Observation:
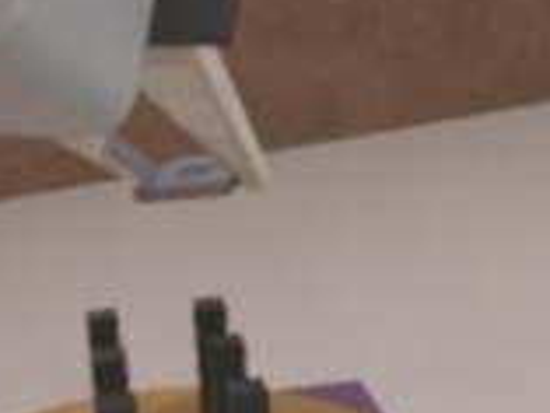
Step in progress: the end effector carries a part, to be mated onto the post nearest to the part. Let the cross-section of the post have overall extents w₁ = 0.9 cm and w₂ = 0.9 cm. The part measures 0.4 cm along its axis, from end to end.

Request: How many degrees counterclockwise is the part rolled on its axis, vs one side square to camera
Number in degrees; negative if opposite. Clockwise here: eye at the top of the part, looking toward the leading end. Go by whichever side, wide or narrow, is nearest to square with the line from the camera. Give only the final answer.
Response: -26
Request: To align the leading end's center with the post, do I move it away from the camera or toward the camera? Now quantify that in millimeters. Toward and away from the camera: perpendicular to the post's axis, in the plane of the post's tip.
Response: Hard to tell from this view: somewhere between 5.0 mm toward and 8.0 mm away. I'd look again from closer, or from another side.
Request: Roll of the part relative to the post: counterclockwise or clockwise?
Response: clockwise
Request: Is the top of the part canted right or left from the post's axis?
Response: left
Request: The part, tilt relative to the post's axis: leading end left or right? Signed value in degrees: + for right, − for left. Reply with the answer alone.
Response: +8
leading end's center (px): [200, 184]
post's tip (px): [209, 302]
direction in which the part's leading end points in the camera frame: [0.19, 0.94, 0.27]
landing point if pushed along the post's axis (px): [207, 300]
